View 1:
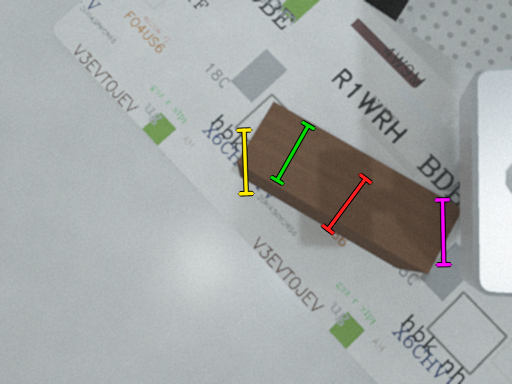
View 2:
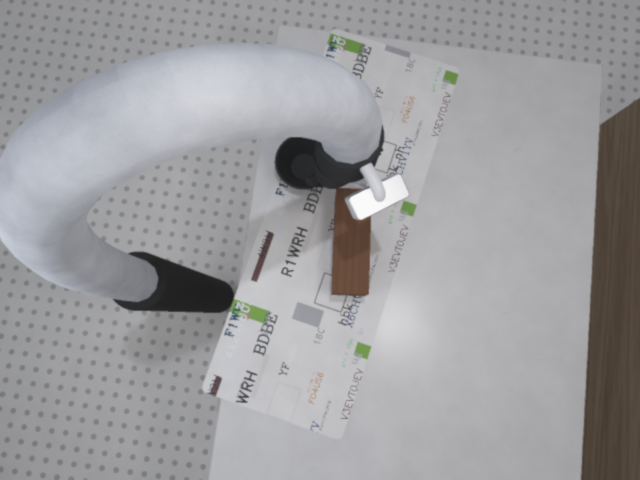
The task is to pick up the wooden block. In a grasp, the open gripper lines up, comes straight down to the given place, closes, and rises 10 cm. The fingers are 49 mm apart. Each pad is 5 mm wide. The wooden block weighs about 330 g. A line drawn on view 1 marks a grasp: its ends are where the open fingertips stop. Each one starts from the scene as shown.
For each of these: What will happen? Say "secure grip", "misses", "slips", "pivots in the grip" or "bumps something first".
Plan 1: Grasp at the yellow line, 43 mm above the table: slips
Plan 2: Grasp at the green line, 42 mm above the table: bumps something first
